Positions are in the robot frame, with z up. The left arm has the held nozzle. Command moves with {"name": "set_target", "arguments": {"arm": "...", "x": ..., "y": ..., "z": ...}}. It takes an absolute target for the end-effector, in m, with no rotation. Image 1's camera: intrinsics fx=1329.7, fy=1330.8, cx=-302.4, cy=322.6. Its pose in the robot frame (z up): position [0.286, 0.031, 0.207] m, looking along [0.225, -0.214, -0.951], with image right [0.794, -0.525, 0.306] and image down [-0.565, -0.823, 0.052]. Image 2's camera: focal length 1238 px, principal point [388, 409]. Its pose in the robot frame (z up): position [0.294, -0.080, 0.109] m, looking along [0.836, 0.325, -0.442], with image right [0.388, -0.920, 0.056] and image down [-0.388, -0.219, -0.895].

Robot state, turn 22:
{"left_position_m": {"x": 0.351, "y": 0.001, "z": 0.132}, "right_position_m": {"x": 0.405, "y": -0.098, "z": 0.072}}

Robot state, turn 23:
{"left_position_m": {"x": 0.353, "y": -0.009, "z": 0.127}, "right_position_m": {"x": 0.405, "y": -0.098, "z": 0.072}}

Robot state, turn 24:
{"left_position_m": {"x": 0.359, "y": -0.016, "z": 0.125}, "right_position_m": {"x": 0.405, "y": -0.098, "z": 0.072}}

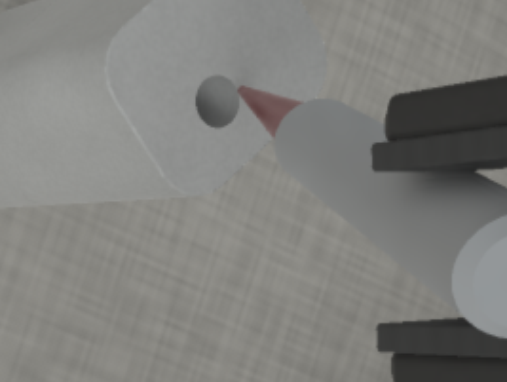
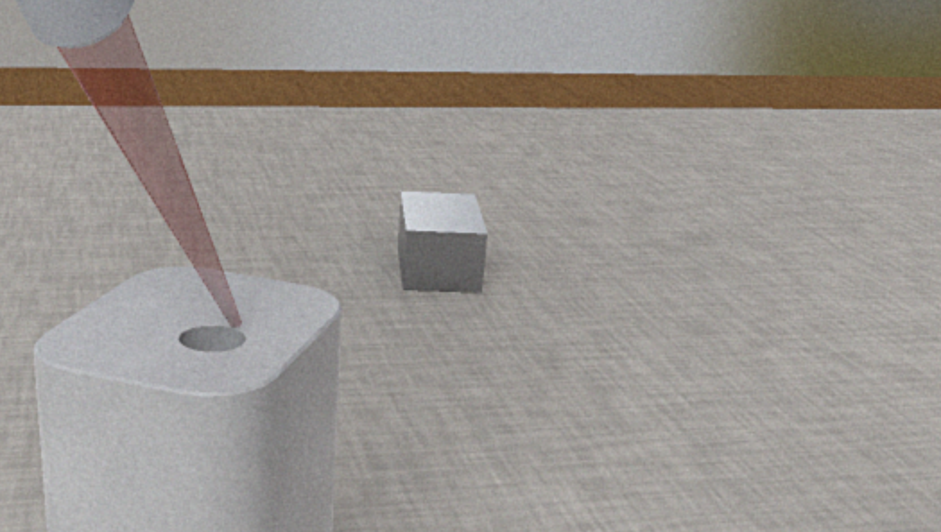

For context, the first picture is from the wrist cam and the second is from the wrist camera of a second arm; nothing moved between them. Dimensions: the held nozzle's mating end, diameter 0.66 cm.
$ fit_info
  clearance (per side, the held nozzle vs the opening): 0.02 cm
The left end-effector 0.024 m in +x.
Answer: {"name": "set_target", "arguments": {"arm": "left", "x": 0.383, "y": -0.016, "z": 0.125}}
